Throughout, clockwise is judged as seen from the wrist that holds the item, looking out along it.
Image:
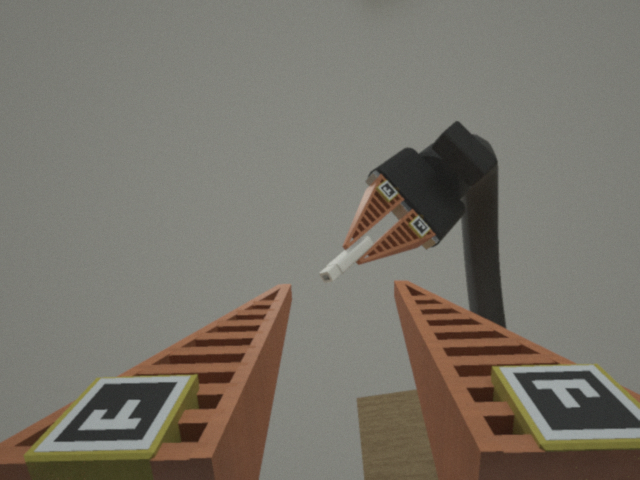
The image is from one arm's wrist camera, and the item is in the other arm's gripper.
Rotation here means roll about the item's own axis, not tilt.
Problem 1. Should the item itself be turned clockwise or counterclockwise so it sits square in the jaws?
Clockwise
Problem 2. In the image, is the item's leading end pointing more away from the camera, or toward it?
Toward
